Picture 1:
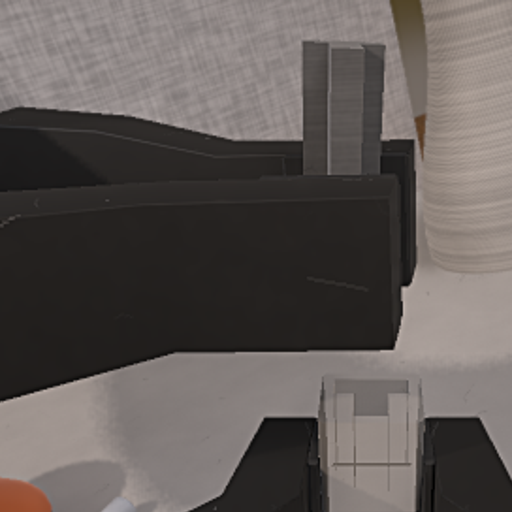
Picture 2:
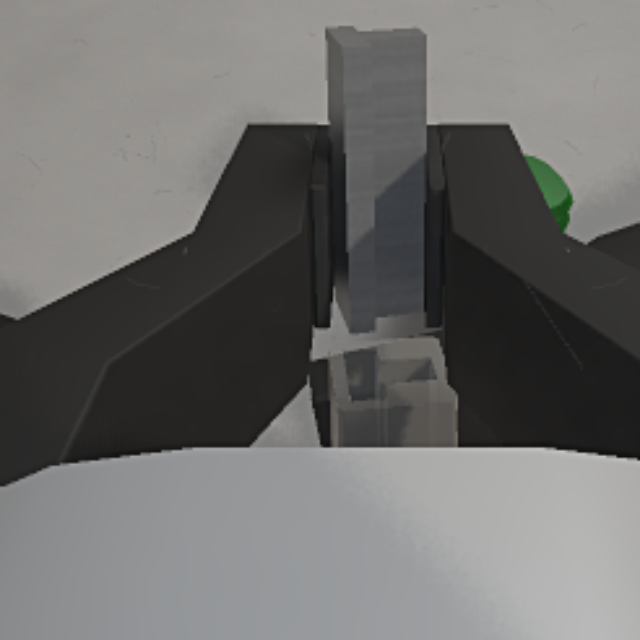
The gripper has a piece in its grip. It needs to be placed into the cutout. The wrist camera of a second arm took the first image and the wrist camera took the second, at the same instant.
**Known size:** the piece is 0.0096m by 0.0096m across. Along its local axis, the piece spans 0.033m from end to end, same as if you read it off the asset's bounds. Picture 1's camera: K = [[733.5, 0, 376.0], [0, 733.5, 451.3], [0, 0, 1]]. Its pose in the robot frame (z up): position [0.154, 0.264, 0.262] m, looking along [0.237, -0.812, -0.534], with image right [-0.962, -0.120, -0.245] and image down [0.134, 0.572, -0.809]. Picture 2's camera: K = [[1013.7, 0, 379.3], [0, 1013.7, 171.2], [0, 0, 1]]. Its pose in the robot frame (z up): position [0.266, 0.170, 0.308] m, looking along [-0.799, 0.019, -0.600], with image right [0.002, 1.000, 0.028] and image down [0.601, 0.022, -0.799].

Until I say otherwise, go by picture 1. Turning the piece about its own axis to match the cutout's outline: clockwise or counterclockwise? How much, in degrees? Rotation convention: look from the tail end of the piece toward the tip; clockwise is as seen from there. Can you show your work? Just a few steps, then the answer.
Across its tip, its midline runs from (304, 317) to (374, 317)
Matched to the cutout, that would run from (305, 315) to (375, 318)
So it's rolled about 6° counterclockwise
=> 6° clockwise
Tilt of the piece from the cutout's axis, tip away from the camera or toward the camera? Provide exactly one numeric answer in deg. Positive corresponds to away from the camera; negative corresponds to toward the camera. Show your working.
Tip at (340, 317)
30 mm back along its center line: (344, 73)
If it were straight, that would be at (333, 72)
The difference has a component of 0.1 px toward the camera
At about 0.99 px/mm, that's 0.1 / 0.99 = 0.1 mm
Its tail end leans asin(0.1 / 30) = 0° that way
=> 0
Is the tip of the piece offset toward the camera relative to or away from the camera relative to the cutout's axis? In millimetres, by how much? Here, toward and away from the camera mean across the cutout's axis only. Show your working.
Picture 1: tip at (340, 317), cutout at (371, 396)
Picture 2: tip at (382, 309), cutout at (390, 371)
Let g be the gap along the axis, d the offset away from picture 1's camera, and s the offset to the right in picture 1
s ≈ -4.2 mm
In picture 1 it looks 10.9 mm out along the axis: 0.88 g + 0.48 d + 0.01 s = 10.9
In picture 2 it looks -0.9 mm across the axis (right is positive): -0.99 d - 0.17 s = -0.9
Solving: g = 11.5 mm, d = 1.6 mm
=> 1.6 mm away
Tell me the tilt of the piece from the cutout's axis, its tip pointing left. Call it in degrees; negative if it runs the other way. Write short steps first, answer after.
Tip at (340, 317)
30 mm back along its center line: (344, 73)
If it were straight, that would be at (333, 72)
The difference has a component of 11.6 px right
At about 8.7 px/mm, that's 11.6 / 8.7 = 1.3 mm
Its tail end leans asin(1.3 / 30) = 2° that way, so its tip points left
=> 2
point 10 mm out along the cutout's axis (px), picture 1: (371, 332)
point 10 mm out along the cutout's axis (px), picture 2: (389, 302)
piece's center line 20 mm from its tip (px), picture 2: (379, 148)
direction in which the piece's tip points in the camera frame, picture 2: [0.01, 0.94, 0.35]
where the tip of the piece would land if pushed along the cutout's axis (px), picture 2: (382, 391)
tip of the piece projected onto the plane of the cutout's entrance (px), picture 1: (342, 391)
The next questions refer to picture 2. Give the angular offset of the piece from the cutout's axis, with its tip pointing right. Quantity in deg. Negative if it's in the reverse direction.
0
